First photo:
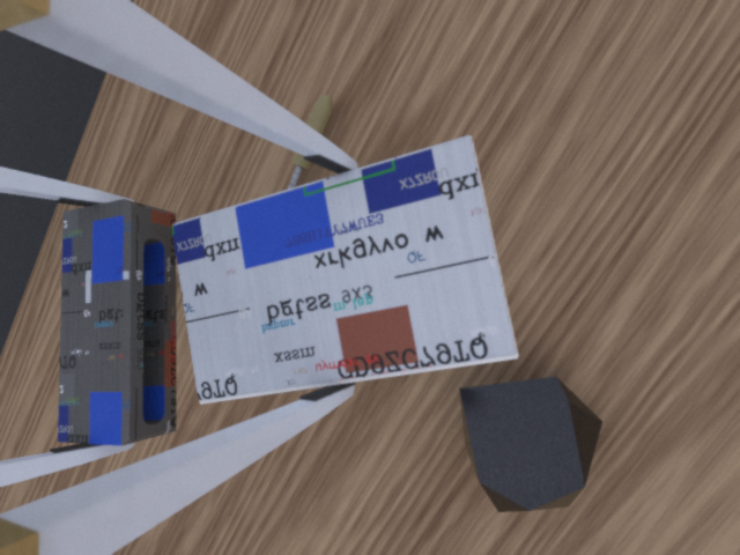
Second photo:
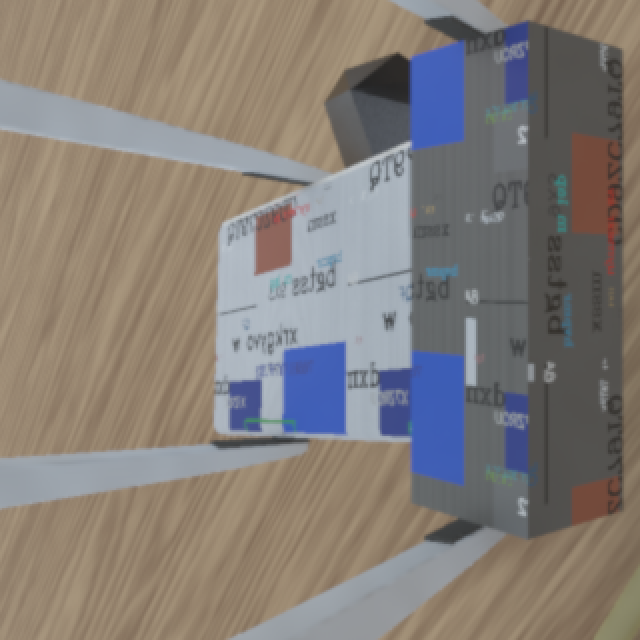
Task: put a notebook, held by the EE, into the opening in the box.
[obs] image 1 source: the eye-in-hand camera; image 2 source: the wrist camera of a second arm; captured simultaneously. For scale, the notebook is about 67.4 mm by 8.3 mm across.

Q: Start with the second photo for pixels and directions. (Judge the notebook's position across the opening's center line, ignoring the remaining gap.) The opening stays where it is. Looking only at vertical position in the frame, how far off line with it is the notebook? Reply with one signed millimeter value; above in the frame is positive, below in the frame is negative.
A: -6.1 mm
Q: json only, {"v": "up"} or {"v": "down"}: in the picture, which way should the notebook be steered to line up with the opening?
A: {"v": "up"}
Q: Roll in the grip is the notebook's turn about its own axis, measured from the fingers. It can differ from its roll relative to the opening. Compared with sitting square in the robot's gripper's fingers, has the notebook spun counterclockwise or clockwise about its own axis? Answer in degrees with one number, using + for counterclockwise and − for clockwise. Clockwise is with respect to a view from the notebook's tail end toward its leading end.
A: -1
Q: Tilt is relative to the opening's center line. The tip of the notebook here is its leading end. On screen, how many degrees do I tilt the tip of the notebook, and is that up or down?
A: 7°, down
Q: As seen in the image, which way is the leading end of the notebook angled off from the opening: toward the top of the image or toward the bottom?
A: top
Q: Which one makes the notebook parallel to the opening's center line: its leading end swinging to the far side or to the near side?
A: Far side
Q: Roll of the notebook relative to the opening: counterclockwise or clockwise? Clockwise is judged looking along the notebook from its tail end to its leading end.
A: Counterclockwise
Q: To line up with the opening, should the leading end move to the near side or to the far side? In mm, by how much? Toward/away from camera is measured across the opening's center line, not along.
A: 3.7 mm to the near side
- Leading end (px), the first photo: x=191, y=311
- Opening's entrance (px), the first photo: x=154, y=329
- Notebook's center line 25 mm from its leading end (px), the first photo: x=248, y=298
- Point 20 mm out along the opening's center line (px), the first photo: x=195, y=327
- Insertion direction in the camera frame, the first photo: [-0.92, 0.09, 0.38]
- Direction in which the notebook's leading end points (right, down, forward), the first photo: [-0.92, 0.20, 0.32]
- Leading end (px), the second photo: x=426, y=288
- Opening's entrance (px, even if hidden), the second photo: x=454, y=260
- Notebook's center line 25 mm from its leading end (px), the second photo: x=368, y=300
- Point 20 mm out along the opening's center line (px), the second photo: x=398, y=261
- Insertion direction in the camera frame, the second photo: [0.71, 0.00, -0.71]
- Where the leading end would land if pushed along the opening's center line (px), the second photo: x=468, y=289
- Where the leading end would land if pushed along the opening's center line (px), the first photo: x=162, y=313
